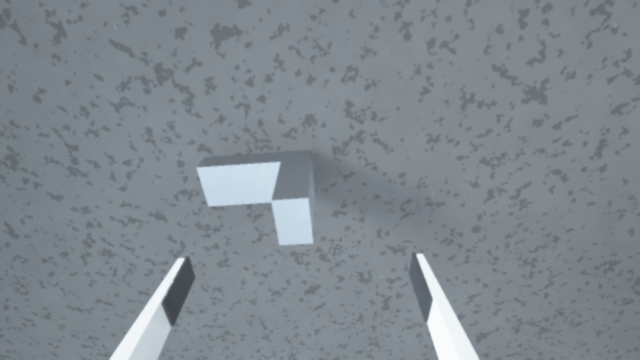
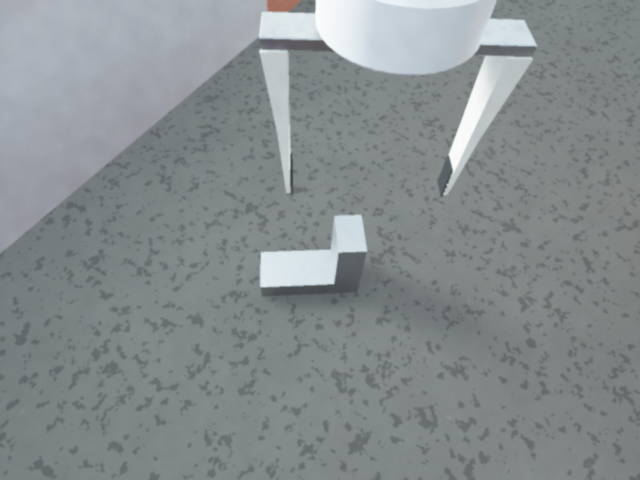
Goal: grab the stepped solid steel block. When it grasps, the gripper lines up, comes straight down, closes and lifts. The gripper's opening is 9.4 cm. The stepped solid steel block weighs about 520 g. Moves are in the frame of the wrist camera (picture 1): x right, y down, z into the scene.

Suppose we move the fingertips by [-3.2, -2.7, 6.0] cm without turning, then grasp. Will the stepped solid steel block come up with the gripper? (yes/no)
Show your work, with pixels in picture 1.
Open fingertips: [180, 197] and [330, 194]
Their height above the table: 3.6 cm
Way in: clear.
The fingers overlap it by 2.6 cm from their tips.
Width at the pads: 1.9 cm
Once gripped, the pads press on it head-on.
Weight: about 520 g
Center of mass: [273, 186], 1.6 cm horizontally from the middle of where it's gripped
The pads can hold that.
Answer: yes

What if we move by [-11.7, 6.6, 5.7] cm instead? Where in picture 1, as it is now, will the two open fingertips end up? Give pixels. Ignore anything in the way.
[41, 348] and [193, 346]

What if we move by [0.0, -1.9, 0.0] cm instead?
[192, 223] and [410, 219]

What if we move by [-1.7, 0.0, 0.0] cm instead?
[153, 266] and [371, 262]

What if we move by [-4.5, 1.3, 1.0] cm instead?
[104, 289] and [307, 286]

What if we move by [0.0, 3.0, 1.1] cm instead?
[202, 325] and [403, 321]

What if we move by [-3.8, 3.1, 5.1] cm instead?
[164, 294] and [321, 292]

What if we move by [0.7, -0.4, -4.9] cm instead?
[145, 303] and [489, 298]

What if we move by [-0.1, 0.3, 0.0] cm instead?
[191, 272] and [408, 268]
